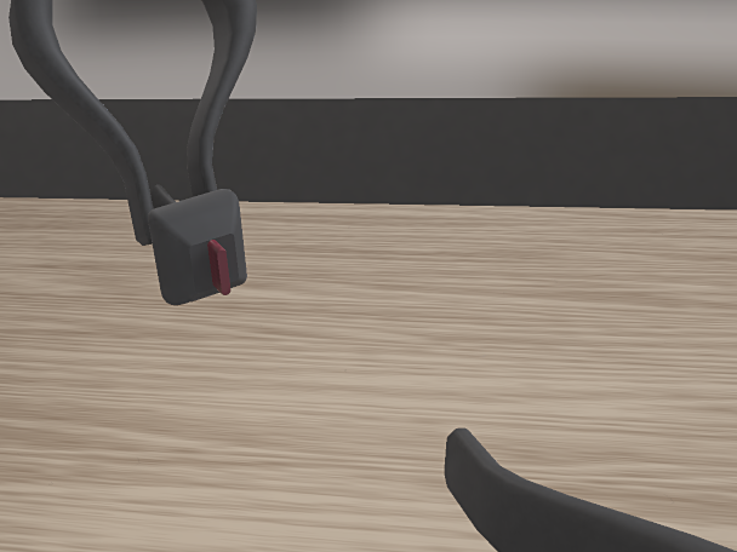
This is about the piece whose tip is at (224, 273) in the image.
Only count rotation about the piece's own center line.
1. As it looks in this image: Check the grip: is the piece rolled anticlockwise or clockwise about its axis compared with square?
anticlockwise

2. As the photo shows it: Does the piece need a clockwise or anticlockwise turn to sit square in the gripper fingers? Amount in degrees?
clockwise, 7°
